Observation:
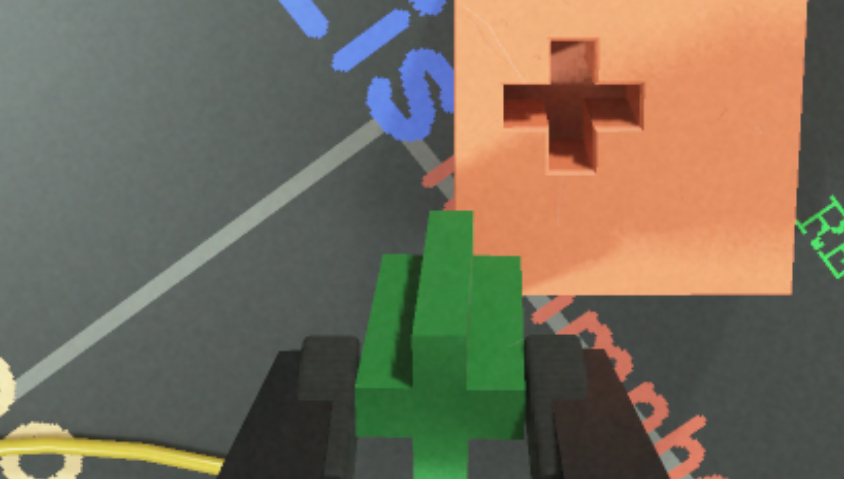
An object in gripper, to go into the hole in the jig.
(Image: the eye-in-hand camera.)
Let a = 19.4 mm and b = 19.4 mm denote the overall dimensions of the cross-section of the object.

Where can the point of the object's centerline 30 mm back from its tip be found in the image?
(442, 378)
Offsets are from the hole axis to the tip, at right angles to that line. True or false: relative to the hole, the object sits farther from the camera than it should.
True
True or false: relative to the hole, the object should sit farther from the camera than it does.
False
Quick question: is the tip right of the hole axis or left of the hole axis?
Left
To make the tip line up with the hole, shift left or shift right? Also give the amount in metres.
Right, 0.0204 m
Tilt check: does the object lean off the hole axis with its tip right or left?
Right
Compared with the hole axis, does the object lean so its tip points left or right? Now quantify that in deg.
Right, 3°
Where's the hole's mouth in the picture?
(572, 107)
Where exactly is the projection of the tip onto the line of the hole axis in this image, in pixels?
(578, 128)
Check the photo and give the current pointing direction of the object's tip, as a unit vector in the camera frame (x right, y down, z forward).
[0.04, -0.22, 0.97]
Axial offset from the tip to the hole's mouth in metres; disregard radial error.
0.0099 m
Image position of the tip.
(452, 275)
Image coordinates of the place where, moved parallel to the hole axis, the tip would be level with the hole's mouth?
(451, 247)
